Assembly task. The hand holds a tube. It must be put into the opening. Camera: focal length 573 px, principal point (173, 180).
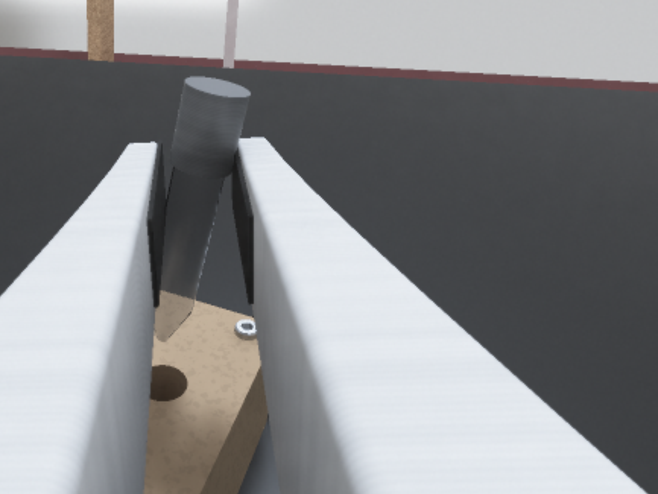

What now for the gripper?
Swing the tube's top 8.5° left, pivoting on its tip. Move the tube 4 mm to the near side. Then push it straight in.
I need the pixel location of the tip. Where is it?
(162, 338)
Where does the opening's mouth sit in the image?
(162, 382)
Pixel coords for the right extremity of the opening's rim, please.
(187, 383)
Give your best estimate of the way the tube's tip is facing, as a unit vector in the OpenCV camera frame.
[-0.18, 0.90, 0.40]
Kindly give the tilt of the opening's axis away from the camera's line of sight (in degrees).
47.2
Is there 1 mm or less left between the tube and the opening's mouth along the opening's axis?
no
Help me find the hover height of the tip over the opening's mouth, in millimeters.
7
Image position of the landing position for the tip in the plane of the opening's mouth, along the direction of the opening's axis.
(161, 365)
